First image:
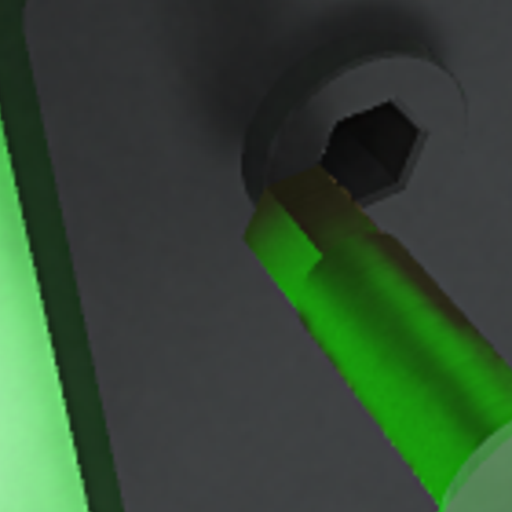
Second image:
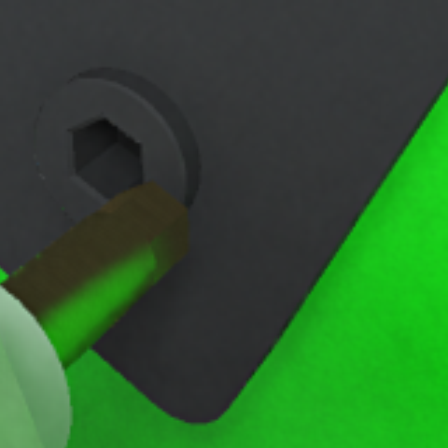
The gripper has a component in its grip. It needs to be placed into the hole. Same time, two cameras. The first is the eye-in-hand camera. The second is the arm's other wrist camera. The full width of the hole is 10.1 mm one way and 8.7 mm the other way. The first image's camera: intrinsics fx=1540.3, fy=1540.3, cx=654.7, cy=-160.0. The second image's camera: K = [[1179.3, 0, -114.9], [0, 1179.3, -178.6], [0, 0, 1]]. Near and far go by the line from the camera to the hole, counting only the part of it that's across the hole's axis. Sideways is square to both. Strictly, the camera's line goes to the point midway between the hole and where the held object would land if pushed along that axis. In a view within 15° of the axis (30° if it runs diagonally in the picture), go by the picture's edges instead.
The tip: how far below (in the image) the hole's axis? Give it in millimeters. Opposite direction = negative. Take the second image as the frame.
8.0
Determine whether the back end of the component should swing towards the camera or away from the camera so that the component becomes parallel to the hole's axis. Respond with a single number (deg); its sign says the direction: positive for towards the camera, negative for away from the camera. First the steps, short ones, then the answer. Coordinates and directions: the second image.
Tip at [155, 219]
20 mm back along its center line: [65, 297]
If it were straight, that would be at [63, 304]
The difference has a component of 5.7 px towards the camera
At about 7.77 px/mm, that's 5.7 / 7.77 = 0.7 mm
Its back end leans asin(0.7 / 20) = 2° that way, so its tip points away from the camera
Answer: -2
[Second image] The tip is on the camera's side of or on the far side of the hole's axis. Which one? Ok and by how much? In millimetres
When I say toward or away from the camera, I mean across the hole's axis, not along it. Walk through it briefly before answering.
The second image: tip at [155, 219], hole at [104, 162]
The first image: tip at [293, 210], hole at [371, 156]
Let g be the gap along the axis, d the offset away from the second image's camera, and s the offset downward in the second image
s ≈ 8.0 mm
In the second image it looks -0.6 mm out along the axis: 0.6 g + 0.8 d - 0.04 s = -0.6
In the first image it looks -1.2 mm out along the axis: 0.69 g - 0.51 d - 0.51 s = -1.2
Solving: g = 2.5 mm, d = -2.2 mm
Answer: camera's side, 2.2 mm
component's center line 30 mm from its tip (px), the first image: [496, 459]
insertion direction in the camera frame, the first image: [-0.61, -0.36, 0.71]
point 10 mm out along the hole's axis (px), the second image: [60, 196]
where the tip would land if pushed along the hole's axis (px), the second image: [166, 210]
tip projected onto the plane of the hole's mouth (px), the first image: [279, 194]
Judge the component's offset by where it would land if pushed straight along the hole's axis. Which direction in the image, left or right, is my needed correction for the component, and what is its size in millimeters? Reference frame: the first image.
Right, 7.4 mm
